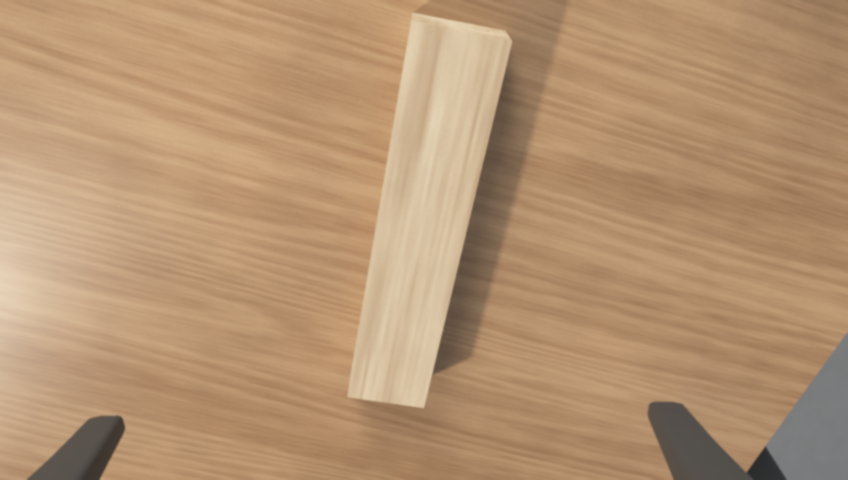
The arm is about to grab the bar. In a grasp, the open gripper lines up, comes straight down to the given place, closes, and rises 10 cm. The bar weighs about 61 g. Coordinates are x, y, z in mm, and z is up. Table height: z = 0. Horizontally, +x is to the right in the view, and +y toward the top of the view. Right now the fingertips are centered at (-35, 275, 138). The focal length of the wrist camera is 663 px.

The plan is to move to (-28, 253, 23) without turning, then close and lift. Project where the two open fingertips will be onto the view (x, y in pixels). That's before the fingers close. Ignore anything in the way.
(277, 252) and (562, 244)

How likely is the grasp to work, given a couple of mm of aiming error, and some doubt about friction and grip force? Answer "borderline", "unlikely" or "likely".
unlikely

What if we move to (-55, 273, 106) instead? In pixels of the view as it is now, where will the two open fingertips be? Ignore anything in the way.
(93, 341) and (523, 330)

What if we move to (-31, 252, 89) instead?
(222, 364) and (595, 355)

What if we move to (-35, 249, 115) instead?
(178, 439) and (601, 428)
